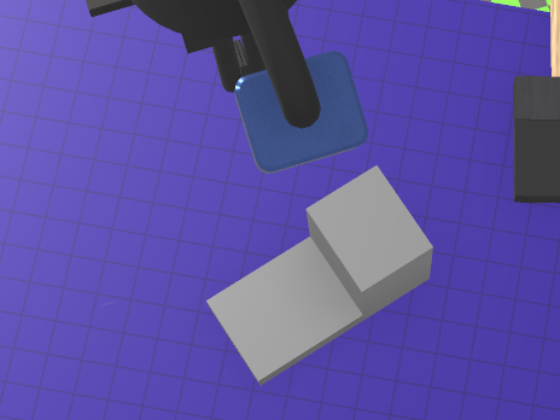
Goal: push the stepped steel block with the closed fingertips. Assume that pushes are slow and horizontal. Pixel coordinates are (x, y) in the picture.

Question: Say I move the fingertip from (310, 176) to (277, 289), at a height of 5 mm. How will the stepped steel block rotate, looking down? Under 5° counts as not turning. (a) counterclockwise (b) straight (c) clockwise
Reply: a
